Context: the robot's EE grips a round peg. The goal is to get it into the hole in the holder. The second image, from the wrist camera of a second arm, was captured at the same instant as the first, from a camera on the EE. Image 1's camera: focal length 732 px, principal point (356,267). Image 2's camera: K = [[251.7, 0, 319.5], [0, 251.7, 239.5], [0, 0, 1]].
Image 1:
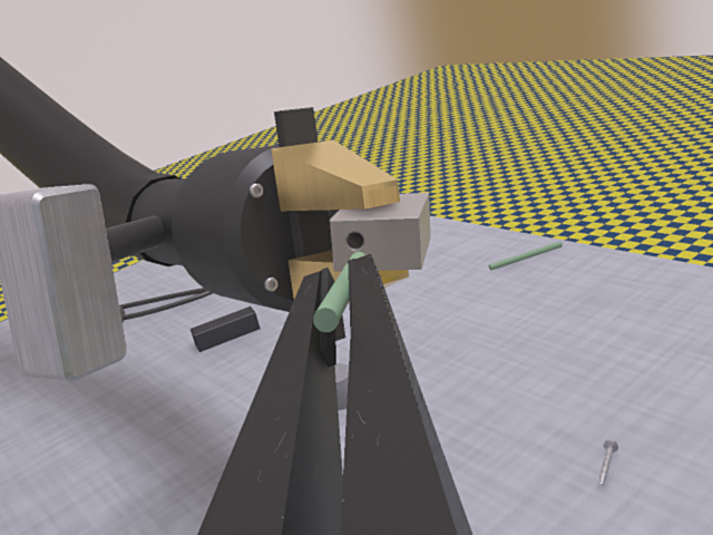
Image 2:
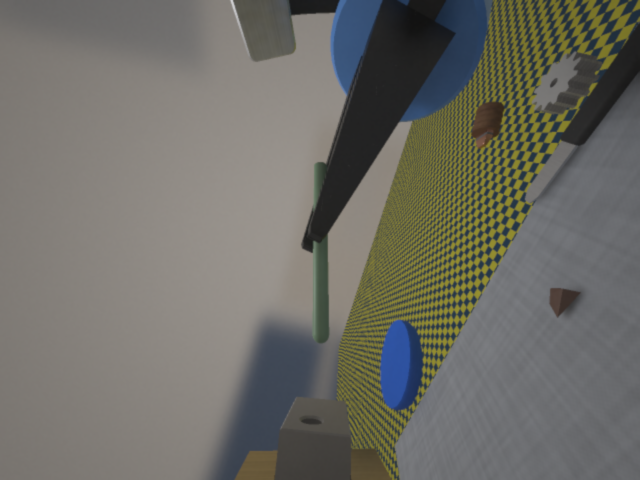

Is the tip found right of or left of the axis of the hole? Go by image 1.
right
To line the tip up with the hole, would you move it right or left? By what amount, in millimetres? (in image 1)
left, 4.4 mm
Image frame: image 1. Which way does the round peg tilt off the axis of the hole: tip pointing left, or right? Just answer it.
left
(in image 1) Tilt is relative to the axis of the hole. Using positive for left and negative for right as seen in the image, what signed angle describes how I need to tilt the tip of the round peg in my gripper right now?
-3°
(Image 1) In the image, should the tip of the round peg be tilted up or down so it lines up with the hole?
up
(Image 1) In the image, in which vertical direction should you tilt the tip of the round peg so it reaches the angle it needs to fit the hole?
Up
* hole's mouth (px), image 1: (354,241)
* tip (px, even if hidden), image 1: (359,259)
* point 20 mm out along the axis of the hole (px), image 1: (342,258)
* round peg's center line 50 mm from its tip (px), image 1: (335,303)
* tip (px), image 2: (320,343)
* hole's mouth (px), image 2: (311,419)
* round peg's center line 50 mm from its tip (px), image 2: (320,195)
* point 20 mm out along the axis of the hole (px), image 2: (317,335)
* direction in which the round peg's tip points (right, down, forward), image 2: [0.00, 0.93, -0.37]
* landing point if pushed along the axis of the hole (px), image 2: (316,414)
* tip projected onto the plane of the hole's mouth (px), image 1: (369,243)
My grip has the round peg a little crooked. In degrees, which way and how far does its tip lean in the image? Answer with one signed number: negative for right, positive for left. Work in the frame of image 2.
-4°
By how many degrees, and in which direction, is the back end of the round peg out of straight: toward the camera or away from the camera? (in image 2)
4°, away from the camera
